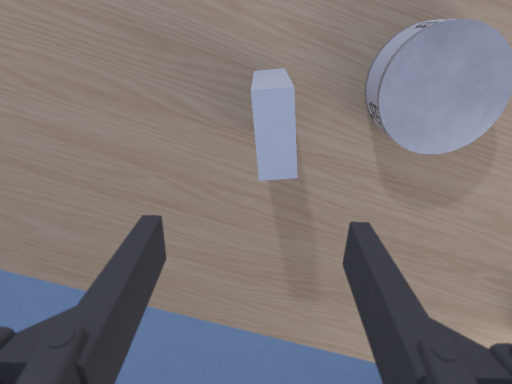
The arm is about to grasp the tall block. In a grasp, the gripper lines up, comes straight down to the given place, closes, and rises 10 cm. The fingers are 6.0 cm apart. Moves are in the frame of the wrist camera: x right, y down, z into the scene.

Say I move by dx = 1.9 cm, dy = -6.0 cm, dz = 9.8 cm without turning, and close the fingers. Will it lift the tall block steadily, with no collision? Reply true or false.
true

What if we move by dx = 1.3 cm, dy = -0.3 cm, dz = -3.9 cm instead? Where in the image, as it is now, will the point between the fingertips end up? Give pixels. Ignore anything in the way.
(312, 254)

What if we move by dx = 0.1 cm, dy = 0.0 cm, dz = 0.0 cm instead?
(256, 241)

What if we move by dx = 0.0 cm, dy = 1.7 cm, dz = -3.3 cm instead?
(254, 334)

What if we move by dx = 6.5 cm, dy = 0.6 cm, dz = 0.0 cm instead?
(451, 259)

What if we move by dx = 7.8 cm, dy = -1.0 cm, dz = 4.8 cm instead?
(419, 206)

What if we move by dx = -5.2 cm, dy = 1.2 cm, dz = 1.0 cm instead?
(112, 269)

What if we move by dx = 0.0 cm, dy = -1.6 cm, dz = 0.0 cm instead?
(255, 193)

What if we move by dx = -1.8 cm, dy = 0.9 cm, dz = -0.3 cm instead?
(199, 269)
